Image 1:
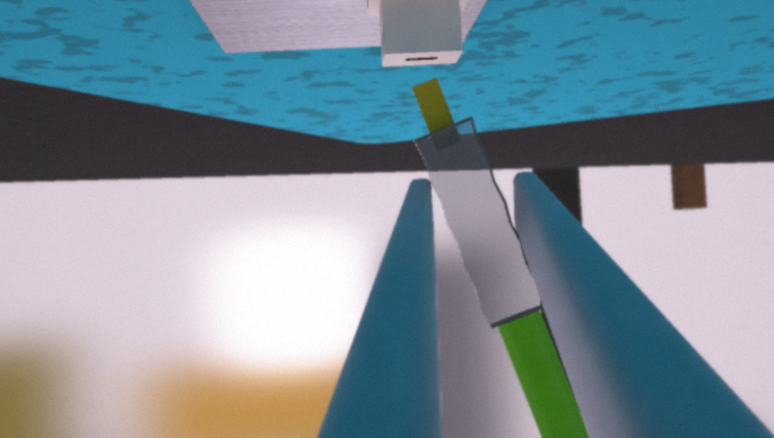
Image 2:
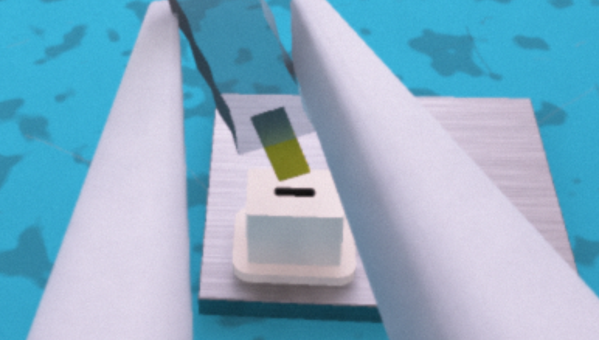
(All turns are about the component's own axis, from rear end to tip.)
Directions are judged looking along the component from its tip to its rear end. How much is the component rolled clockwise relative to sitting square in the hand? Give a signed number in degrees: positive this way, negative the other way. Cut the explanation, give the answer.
0
